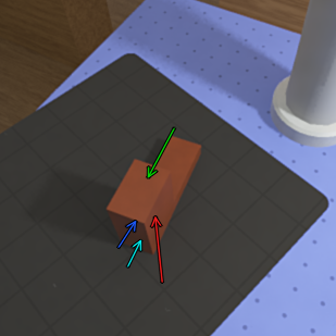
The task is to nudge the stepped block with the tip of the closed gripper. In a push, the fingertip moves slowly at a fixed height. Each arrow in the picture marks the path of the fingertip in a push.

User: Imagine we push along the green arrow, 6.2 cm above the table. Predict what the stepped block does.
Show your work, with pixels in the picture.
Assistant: The push goes from (174, 128) to (148, 176).
In the picture, it goes mostly down.
The center of mass is at (151, 199). Projected to the push's height, it's at (147, 178).
The push's line passes through the center of mass.
Pushing down, through the center of mass, slides it with almost no turn.
Answer: It slides along with almost no turn.
